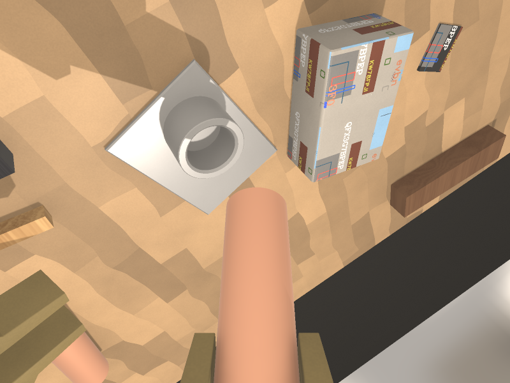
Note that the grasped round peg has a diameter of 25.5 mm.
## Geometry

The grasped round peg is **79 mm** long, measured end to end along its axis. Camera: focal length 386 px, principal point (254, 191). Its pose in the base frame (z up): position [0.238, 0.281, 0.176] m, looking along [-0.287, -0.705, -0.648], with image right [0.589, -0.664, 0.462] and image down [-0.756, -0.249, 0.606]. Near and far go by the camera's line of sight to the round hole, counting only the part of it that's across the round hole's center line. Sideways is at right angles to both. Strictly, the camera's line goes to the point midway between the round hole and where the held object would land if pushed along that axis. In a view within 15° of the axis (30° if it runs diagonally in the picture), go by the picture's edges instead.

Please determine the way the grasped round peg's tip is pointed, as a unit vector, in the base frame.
[0.34, -0.31, -0.89]
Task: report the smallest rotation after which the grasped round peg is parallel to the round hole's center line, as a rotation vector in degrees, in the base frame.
[19, 20, 0]
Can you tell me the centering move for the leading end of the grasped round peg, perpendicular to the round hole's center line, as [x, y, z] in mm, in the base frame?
[-1.7, -0.3, 0.0]
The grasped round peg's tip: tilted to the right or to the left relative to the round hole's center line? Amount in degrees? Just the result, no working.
26 degrees right
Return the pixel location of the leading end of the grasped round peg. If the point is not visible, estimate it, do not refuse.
(256, 205)
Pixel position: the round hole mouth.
(212, 150)
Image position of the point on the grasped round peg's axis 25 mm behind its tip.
(256, 253)
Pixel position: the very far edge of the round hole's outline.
(223, 165)
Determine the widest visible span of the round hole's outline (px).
52
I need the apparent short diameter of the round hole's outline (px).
40
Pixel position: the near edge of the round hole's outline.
(200, 133)
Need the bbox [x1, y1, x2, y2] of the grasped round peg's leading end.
[231, 187, 281, 221]
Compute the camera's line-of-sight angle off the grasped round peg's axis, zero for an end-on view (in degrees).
48
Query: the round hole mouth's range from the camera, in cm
19.7 cm
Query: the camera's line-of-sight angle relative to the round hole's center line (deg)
41
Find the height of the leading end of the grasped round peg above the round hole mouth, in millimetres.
46.0
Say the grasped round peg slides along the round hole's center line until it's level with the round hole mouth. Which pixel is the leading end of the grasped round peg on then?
(214, 147)
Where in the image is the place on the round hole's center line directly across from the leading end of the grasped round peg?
(254, 208)
